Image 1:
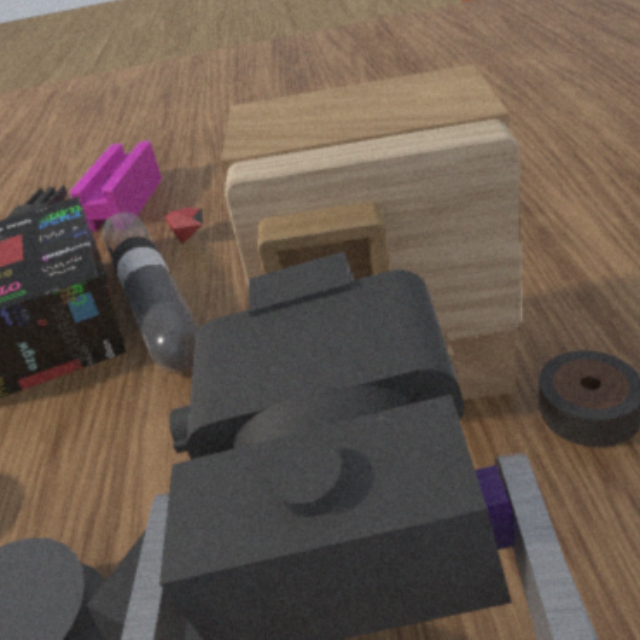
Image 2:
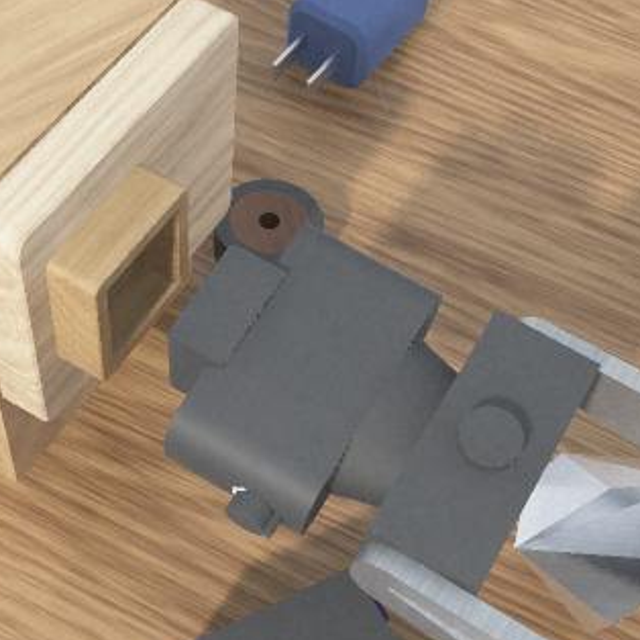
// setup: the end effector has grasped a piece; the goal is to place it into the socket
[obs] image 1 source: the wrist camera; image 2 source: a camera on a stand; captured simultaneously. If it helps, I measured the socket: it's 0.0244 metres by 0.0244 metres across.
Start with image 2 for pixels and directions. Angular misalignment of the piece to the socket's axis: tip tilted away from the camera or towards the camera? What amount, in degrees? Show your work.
If it were straight, the piece would be seen about 72° from end-on
It's seen about 76° from end-on
Its tail end leans 76 - 72 = 4° away from the camera, so its tip points towards the camera
=> towards, 4°
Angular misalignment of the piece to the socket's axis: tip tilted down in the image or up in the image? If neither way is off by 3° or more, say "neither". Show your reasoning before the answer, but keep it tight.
Tip at (198, 315)
50 mm back along its center line: (412, 435)
If it were straight, that would be at (413, 430)
The difference has a component of 4.4 px down in the image
At about 5.09 px/mm, that's 4.4 / 5.09 = 0.9 mm
Its tail end leans asin(0.9 / 50) = 1° that way, so its tip points up in the image
=> neither
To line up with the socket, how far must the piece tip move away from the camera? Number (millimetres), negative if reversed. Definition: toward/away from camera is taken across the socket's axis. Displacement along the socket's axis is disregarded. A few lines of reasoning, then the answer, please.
Image 2: tip at (198, 315), socket at (145, 287)
Image 1: tip at (310, 299), socket at (329, 284)
Let g be the gap along the axis, d the offset away from image 2's camera, and s the offset downward in image 2
s ≈ -0.1 mm
In image 2 it looks 12.2 mm out along the axis: 0.93 g + 0.36 d = 12.2
In image 1 it looks -5.2 mm across the axis (right is positive): 0.58 d - 0.82 s = -5.2
Solving: g = 16.6 mm, d = -9.1 mm
=> 9.1
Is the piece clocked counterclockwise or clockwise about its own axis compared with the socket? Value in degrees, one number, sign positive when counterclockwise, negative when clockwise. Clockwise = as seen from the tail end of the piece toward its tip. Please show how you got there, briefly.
Across its tip, its midline runs from (168, 358) to (227, 273)
Matched to the socket, that would run from (168, 354) to (227, 277)
So it's rolled about 8° counterclockwise
=> 8
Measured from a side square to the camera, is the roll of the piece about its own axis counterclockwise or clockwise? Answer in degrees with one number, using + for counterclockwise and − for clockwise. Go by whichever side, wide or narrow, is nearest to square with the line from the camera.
-24
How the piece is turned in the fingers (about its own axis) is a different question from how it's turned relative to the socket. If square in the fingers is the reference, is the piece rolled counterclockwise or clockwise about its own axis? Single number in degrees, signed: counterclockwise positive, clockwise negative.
8
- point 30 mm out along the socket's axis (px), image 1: (336, 356)
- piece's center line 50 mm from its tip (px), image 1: (328, 466)
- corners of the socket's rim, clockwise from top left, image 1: (277, 254), (368, 240), (378, 313), (293, 325)
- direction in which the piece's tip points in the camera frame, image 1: [-0.05, -0.56, 0.83]
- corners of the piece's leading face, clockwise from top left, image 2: (229, 245), (226, 299), (169, 381), (167, 332)
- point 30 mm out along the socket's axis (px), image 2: (264, 351)
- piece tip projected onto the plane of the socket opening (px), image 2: (131, 279)
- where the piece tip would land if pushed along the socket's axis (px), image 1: (307, 263)
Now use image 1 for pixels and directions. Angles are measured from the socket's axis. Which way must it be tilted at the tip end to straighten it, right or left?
right
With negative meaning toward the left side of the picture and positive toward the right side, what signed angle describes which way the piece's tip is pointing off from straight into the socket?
-2°
